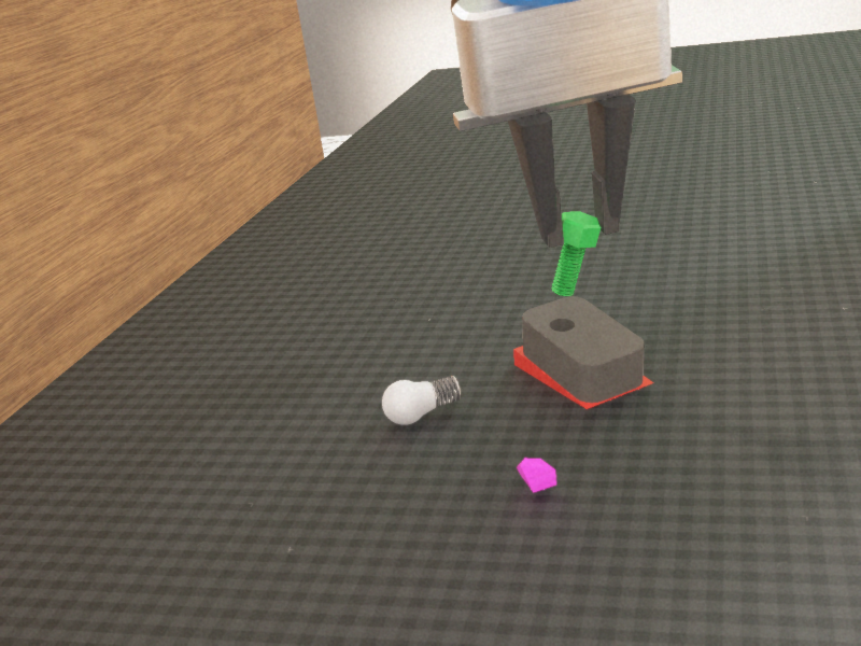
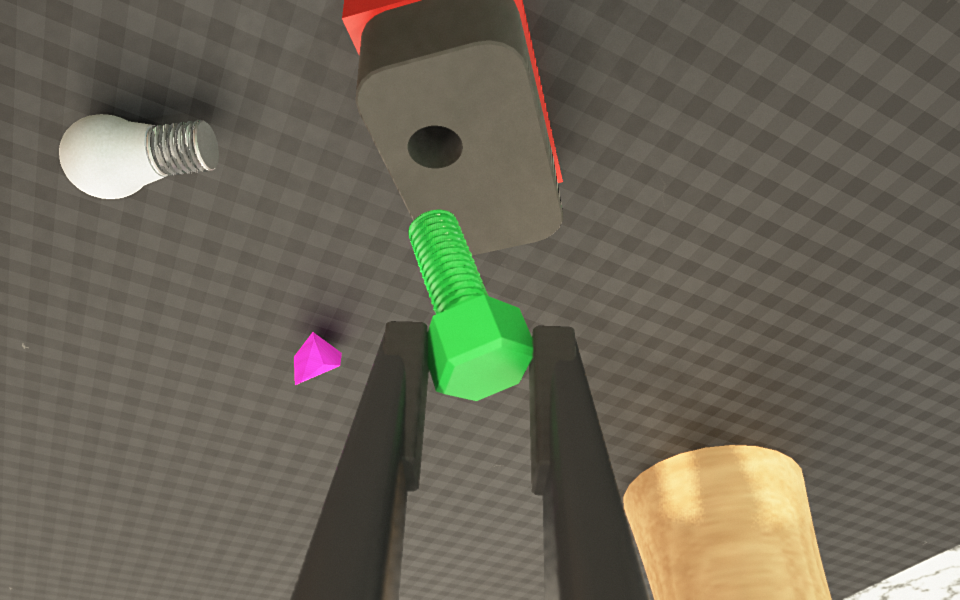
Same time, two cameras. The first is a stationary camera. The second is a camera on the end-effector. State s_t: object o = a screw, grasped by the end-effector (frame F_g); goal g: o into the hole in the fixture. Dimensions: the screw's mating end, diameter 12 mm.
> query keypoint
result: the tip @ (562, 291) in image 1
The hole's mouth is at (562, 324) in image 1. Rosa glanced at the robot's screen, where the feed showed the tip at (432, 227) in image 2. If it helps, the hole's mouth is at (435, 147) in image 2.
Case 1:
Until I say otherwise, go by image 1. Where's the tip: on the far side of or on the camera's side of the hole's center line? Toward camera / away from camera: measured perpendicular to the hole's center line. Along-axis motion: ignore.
camera's side
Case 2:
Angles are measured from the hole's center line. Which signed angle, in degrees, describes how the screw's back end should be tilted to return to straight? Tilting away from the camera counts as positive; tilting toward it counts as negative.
-4.7°
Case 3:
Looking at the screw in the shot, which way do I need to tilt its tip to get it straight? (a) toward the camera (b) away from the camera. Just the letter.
b
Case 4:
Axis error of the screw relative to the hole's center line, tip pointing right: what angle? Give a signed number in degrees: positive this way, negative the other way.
-14.0
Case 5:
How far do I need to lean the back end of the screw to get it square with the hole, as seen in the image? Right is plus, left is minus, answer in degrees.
-14.0°
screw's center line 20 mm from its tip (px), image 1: (571, 256)
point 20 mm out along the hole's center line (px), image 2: (436, 206)
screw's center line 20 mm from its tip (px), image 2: (457, 293)
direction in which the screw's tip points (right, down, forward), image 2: [-0.30, -0.76, 0.57]
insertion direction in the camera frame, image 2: [-0.05, -0.80, 0.60]
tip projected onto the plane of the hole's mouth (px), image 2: (431, 160)
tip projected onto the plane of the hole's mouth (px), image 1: (562, 329)
